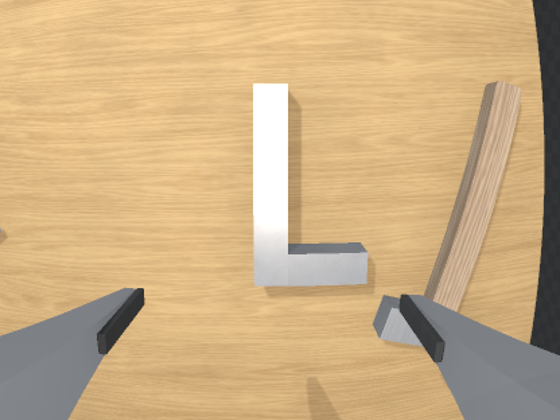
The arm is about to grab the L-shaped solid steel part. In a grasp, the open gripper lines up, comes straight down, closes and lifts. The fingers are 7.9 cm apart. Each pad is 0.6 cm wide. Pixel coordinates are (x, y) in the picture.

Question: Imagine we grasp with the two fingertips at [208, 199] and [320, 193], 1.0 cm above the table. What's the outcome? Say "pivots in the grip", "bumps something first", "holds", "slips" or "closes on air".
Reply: holds
